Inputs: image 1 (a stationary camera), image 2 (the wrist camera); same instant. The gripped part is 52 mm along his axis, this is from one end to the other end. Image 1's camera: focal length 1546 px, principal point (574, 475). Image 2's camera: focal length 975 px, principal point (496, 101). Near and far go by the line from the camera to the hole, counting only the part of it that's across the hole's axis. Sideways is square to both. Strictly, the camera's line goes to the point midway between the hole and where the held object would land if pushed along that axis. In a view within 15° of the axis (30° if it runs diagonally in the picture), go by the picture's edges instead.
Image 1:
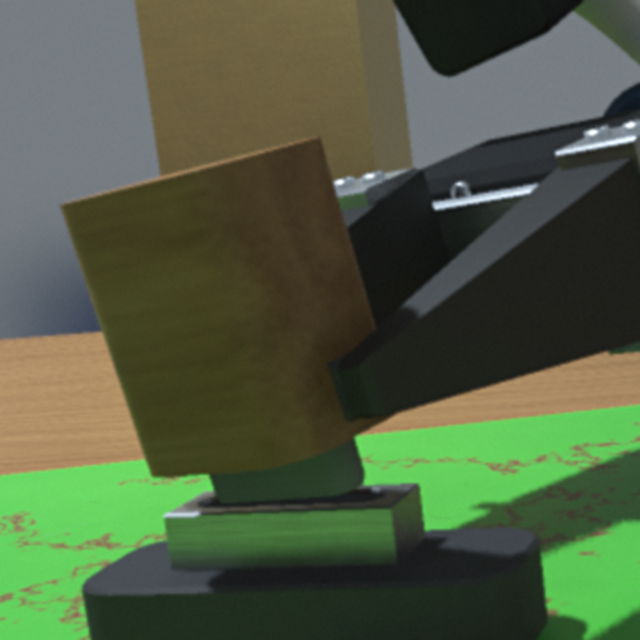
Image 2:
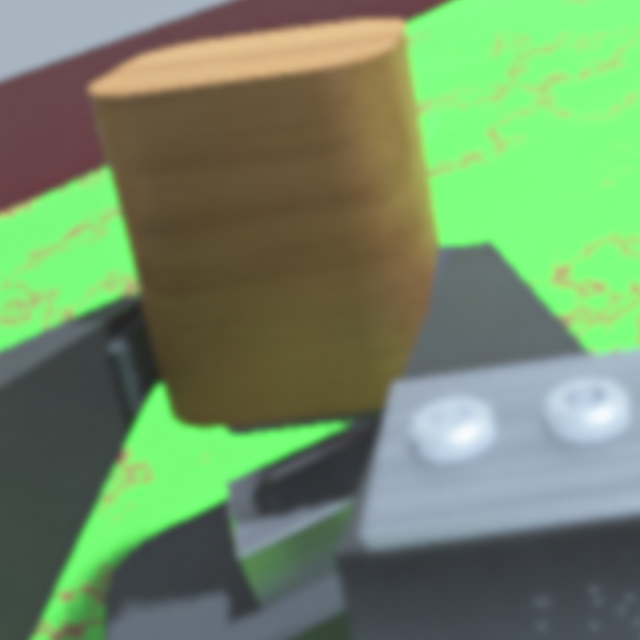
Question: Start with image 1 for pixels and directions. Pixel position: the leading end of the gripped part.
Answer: (290, 492)

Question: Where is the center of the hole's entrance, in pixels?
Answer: (292, 498)

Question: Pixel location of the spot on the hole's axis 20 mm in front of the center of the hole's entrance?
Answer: (276, 378)

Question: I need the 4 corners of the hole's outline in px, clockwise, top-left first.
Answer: (194, 507), (215, 495), (391, 488), (374, 501)

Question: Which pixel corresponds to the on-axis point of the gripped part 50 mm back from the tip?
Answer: (194, 183)

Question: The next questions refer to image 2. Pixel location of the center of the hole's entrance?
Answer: (369, 448)

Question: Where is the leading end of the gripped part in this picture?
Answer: (328, 411)

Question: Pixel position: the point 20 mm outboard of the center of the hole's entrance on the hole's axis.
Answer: (324, 328)

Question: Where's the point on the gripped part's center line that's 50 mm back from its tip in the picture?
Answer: (259, 68)

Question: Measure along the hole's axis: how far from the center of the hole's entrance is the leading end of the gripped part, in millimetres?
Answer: 3 mm

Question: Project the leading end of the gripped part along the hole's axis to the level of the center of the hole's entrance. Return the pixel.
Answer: (335, 428)

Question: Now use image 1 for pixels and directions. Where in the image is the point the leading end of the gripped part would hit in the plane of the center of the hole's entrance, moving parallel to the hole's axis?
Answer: (293, 509)

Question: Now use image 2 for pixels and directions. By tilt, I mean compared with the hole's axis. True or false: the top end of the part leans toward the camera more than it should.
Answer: False

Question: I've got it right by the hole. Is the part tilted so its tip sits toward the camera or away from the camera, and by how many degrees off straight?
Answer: Tip toward the camera, 4°

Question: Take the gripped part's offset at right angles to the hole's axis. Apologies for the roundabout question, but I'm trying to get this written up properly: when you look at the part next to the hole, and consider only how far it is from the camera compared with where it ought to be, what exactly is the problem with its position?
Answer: It's too far from the camera

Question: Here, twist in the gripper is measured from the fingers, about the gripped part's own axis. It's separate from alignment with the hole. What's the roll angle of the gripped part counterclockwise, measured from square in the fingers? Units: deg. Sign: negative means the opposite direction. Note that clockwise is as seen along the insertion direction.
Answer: 0

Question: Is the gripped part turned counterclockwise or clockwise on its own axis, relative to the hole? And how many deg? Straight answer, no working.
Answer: clockwise, 21°
